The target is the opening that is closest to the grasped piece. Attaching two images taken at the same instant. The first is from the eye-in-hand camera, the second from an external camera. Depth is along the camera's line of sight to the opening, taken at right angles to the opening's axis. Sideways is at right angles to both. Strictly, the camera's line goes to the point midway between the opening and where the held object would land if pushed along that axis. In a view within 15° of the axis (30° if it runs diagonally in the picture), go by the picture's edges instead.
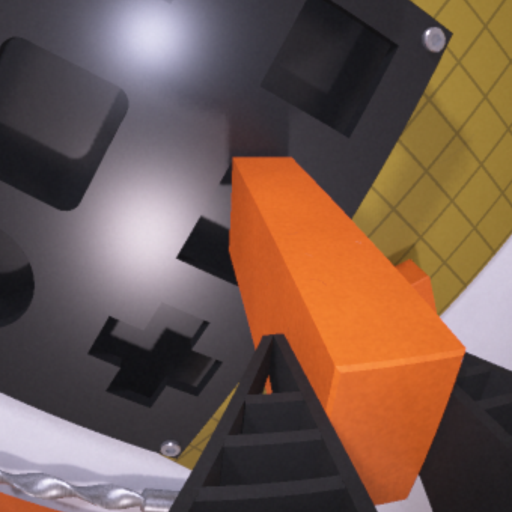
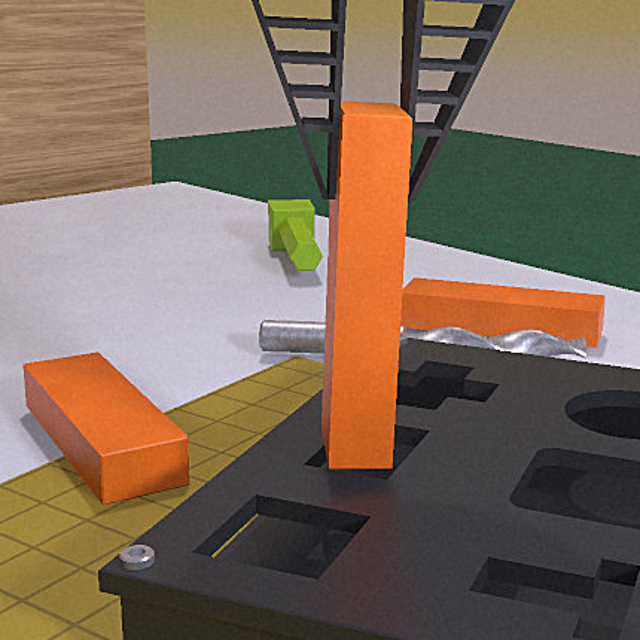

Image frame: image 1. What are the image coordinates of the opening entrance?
[240, 226]
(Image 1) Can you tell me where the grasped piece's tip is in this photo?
[259, 204]
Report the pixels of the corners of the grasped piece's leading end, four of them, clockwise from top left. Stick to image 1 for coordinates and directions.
[234, 159], [289, 159], [282, 246], [230, 247]
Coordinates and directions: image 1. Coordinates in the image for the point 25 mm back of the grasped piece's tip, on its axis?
[280, 243]
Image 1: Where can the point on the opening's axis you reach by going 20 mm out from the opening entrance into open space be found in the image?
[254, 258]
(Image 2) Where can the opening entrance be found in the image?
[369, 446]
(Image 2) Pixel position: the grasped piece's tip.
[355, 448]
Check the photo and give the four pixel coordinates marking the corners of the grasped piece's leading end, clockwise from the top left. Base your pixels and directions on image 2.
[323, 428], [377, 428], [389, 468], [330, 469]
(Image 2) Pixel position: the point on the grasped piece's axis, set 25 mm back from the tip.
[359, 352]
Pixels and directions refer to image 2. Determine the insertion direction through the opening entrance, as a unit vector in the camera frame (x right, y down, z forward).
[-0.03, 0.96, 0.28]
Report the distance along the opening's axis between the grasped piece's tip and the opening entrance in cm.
0.31 cm
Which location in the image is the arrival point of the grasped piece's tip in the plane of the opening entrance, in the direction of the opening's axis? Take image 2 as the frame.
[355, 459]
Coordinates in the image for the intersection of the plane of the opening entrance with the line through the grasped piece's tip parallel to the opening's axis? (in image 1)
[257, 200]
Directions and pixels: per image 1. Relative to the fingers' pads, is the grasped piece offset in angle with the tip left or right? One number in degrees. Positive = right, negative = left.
0
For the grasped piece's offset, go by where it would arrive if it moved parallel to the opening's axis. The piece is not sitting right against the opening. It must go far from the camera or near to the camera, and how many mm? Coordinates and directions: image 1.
Far from the camera, by 4.2 mm.
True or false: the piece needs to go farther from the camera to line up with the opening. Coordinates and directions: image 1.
True
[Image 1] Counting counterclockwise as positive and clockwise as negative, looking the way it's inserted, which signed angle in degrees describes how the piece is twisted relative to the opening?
28°
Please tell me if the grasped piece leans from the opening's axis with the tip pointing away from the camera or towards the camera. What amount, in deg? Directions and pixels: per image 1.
1° away
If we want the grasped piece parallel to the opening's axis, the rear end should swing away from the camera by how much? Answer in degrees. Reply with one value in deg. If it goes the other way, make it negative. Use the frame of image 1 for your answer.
1
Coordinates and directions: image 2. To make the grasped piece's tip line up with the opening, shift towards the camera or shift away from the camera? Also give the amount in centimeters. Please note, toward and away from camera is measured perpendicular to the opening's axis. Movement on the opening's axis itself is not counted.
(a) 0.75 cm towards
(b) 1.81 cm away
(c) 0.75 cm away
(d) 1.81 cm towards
c
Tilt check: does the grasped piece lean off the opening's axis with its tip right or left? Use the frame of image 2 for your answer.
left
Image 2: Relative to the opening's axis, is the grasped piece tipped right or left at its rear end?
right
